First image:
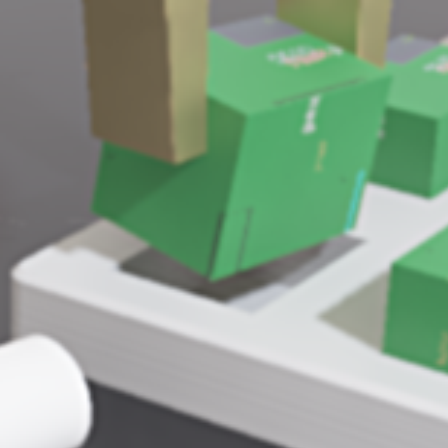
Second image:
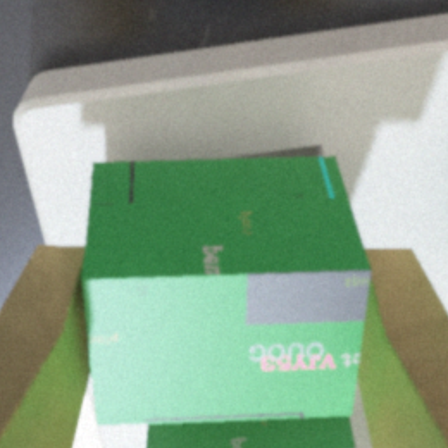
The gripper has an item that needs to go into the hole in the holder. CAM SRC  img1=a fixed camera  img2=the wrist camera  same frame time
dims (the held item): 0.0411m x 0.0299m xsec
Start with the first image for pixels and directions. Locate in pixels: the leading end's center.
(225, 220)
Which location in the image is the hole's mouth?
(241, 254)
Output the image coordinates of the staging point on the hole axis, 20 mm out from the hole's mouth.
(248, 153)
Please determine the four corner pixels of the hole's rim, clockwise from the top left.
(108, 269), (231, 200), (369, 240), (253, 314)
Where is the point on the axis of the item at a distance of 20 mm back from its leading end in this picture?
(245, 121)
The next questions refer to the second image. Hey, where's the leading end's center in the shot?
(214, 230)
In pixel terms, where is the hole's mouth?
(217, 234)
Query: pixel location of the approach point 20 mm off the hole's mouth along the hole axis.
(218, 292)
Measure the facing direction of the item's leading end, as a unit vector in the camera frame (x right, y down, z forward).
[-0.07, -0.59, 0.80]
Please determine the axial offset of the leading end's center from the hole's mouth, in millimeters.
6
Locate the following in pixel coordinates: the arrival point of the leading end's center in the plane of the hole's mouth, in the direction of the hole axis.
(214, 216)
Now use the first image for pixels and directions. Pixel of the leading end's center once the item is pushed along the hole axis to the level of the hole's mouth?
(223, 248)
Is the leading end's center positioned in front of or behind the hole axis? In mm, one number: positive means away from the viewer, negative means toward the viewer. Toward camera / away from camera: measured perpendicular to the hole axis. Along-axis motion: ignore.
2
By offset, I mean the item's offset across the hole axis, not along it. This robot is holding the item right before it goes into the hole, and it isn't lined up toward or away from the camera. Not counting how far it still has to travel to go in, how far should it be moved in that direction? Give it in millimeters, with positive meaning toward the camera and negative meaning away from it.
+2 mm
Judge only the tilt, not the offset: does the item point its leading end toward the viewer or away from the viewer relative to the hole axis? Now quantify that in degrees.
2.1° away
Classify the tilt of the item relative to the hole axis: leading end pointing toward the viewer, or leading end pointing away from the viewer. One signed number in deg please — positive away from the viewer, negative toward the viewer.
2.1
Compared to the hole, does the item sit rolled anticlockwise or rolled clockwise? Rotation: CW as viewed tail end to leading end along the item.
clockwise
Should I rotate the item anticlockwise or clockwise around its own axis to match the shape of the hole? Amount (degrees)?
8.5° anticlockwise
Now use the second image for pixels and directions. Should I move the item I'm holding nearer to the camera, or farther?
I should move it farther.
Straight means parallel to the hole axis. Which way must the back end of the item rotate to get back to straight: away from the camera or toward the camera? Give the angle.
Toward the camera, 7.2°
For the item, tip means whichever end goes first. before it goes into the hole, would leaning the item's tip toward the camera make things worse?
yes
